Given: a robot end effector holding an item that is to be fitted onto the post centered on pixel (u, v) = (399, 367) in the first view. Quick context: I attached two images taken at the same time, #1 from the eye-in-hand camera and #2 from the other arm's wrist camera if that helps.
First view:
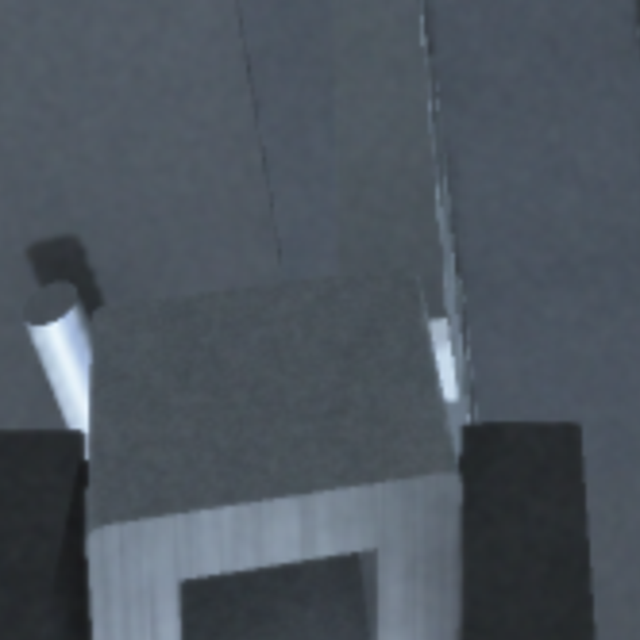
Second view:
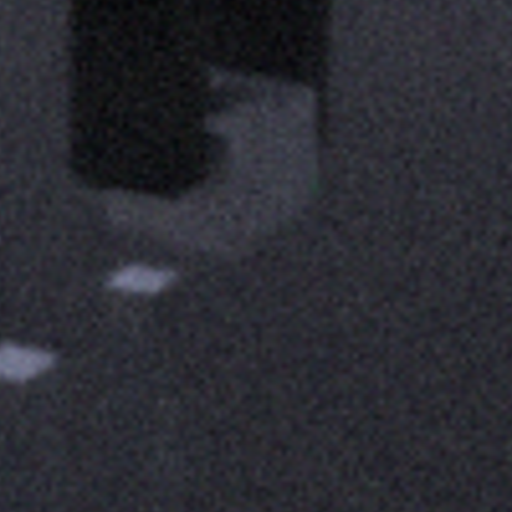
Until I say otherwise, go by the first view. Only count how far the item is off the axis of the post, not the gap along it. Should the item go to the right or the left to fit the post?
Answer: It should go to the right.
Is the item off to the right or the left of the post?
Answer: It's off to the left.
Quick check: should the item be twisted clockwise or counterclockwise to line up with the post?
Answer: counterclockwise
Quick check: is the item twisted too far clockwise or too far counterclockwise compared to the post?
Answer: clockwise
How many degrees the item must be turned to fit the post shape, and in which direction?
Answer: 7° counterclockwise
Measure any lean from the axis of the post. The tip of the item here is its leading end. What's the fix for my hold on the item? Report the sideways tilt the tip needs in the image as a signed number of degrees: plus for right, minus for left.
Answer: 5°
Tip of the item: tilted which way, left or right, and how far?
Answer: 5° to the left
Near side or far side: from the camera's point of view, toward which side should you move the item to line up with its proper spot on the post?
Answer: Far side
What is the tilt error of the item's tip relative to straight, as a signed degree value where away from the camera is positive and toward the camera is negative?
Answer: +2°
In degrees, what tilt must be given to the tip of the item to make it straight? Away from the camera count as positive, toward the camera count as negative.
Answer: -2°
